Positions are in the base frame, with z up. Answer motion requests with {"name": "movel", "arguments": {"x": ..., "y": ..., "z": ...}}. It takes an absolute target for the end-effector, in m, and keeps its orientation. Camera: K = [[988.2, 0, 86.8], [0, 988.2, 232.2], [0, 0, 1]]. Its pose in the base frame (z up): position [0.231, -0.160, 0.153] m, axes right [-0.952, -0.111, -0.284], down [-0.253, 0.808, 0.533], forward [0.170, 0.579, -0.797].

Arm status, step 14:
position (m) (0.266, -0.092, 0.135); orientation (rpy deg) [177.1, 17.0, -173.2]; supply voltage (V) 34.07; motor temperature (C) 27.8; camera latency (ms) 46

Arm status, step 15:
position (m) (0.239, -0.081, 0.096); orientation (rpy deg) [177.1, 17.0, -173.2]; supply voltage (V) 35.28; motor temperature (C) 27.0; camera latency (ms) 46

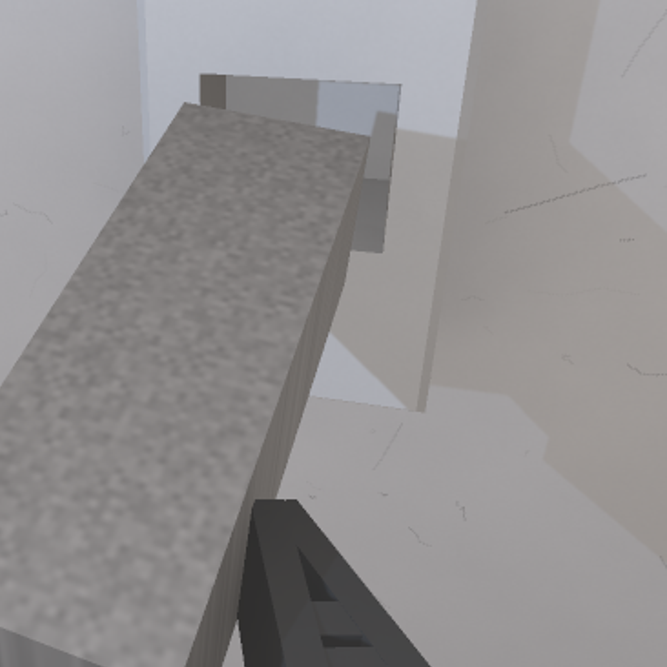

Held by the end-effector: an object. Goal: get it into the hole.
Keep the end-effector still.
{"name": "movel", "arguments": {"x": 0.239, "y": -0.081, "z": 0.096}}
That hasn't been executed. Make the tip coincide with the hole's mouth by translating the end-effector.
{"name": "movel", "arguments": {"x": 0.236, "y": -0.079, "z": 0.083}}
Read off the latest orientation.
[177.1, 17.0, -173.2]
